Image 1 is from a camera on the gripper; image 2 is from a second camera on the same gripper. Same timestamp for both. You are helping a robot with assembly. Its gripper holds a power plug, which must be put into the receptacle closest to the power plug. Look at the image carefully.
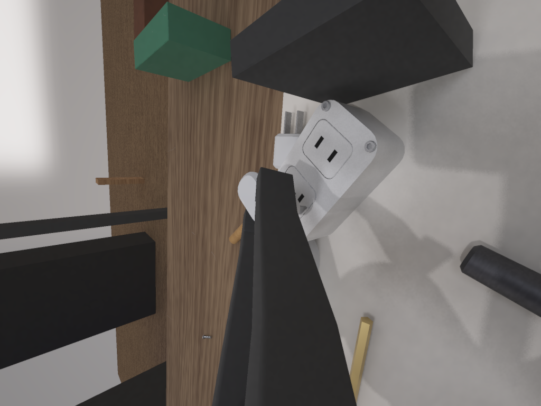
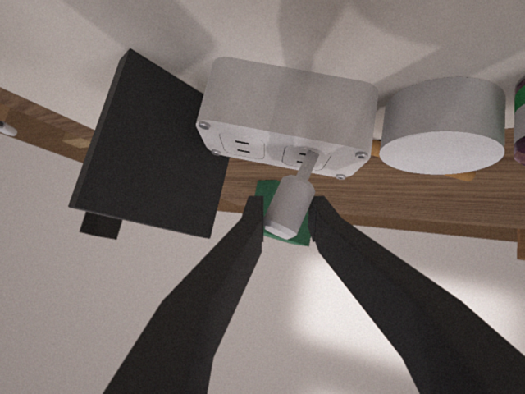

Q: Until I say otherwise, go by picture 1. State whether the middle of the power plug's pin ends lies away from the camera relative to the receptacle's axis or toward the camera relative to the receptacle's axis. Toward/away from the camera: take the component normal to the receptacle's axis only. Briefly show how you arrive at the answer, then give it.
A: Picture 1: tip at (298,203), receptacle at (294,192)
Picture 2: tip at (311,156), receptacle at (304,158)
Let g be the gap along the axis, d the offset away from picture 1's camera, and s the offset downward in picture 1
s ≈ 7.5 mm
In picture 1 it looks -1.6 mm out along the axis: 0.67 g + 0.74 d - 0.02 s = -1.6
In picture 2 it looks -1.8 mm out along the axis: 0.93 g + 0.25 d - 0.26 s = -1.8
Solving: g = 0.9 mm, d = -2.8 mm
=> toward
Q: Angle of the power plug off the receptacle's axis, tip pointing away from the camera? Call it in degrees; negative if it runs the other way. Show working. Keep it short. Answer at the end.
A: If it were straight, the power plug would be seen about 42° from end-on
It's seen about 32° from end-on
Its tail end leans 42 - 32 = 10° toward the camera, so its tip points away from the camera
=> 10
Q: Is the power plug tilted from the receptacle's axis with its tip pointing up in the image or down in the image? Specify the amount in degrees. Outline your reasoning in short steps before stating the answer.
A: Tip at (298,203)
30 mm back along its center line: (270,199)
If it were straight, that would be at (263,207)
The difference has a component of 7.7 px up in the image
At about 1.75 px/mm, that's 7.7 / 1.75 = 4.4 mm
Its tail end leans asin(4.4 / 30) = 8° that way, so its tip points down in the image
=> down, 8 degrees
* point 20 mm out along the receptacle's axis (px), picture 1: (272,193)
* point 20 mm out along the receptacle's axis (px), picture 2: (298,192)
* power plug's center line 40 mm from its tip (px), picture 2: (280,223)
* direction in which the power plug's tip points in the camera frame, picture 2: [0.42, -0.88, 0.20]
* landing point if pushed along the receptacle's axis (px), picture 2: (311,155)
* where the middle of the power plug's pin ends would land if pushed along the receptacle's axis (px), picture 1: (299,203)
